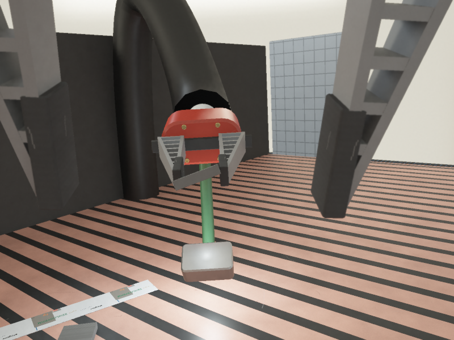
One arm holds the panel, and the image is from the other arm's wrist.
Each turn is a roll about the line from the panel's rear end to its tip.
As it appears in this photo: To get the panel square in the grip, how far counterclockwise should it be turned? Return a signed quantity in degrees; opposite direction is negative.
-17
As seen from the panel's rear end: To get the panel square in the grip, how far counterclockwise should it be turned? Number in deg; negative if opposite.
17
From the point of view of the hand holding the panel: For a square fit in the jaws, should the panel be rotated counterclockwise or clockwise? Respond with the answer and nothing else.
counterclockwise
